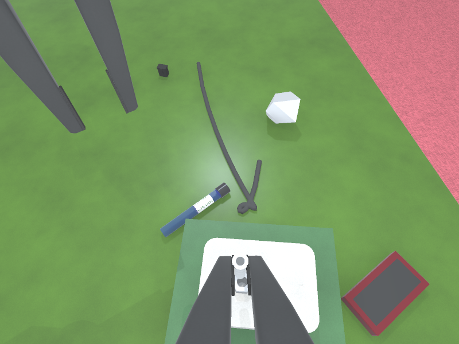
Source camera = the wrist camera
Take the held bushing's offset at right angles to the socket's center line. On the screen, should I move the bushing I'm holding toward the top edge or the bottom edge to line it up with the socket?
bottom
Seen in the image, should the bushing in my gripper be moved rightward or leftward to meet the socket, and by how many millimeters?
Rightward, 1.4 mm
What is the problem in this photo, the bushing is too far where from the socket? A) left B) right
A
